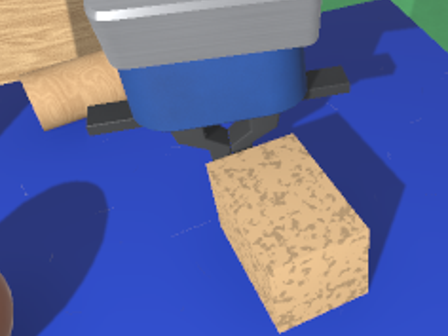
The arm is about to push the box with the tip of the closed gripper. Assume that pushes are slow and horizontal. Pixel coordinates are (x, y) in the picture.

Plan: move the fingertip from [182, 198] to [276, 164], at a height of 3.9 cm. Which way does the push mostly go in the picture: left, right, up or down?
right

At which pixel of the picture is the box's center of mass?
[286, 227]

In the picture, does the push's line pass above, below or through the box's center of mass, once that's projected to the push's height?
Above it

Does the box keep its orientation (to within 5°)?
No
